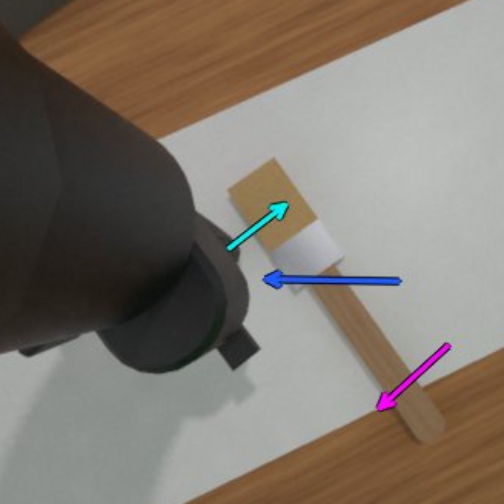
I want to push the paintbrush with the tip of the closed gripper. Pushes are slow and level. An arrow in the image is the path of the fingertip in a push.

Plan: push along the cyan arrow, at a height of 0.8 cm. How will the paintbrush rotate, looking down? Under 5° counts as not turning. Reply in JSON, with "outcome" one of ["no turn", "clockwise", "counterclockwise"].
{"outcome": "clockwise"}
